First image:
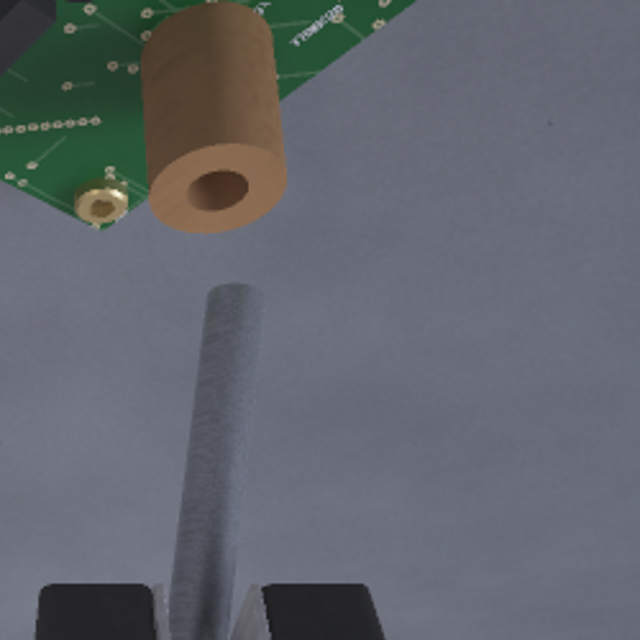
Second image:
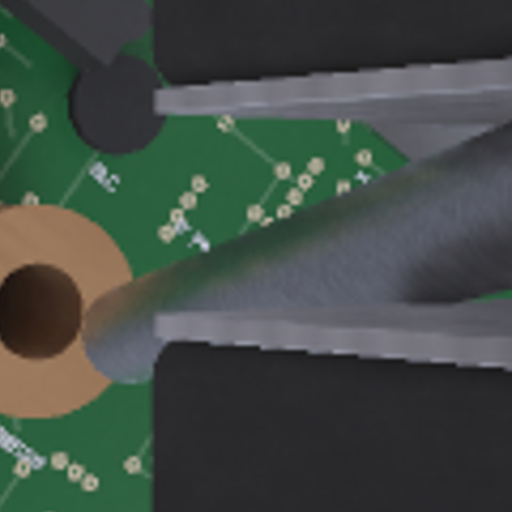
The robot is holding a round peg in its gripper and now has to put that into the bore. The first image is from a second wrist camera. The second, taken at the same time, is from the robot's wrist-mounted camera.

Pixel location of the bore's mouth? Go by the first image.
[217, 191]
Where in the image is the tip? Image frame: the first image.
[235, 299]
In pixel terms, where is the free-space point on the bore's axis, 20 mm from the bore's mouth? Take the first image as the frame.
[232, 377]
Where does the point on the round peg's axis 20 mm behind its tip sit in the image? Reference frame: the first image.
[211, 502]
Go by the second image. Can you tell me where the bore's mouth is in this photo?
[37, 311]
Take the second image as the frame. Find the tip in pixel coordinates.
[128, 335]
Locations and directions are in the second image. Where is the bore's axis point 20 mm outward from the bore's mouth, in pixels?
[167, 331]
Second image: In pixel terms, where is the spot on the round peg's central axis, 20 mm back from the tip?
[269, 287]
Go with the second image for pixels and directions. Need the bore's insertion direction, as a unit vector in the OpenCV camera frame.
[-0.33, 0.00, 0.94]
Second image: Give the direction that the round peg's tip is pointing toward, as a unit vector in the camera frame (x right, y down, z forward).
[-0.27, 0.17, 0.95]
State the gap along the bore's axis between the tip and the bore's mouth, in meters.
0.0125
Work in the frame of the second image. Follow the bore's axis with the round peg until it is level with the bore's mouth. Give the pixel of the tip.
[52, 322]
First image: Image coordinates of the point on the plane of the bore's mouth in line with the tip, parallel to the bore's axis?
[226, 185]
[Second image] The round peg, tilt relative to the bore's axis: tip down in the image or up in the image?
down
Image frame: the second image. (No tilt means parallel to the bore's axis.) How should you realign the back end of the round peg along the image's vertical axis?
Tilt it down
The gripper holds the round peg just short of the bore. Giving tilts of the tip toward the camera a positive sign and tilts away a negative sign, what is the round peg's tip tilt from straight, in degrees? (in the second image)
-5°
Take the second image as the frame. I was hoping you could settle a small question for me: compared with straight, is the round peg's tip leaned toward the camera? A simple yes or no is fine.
No
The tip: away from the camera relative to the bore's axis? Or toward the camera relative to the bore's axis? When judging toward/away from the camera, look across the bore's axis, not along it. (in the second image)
away
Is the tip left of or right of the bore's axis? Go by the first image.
right
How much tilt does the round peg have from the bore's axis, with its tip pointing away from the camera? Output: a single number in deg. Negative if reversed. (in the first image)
-1
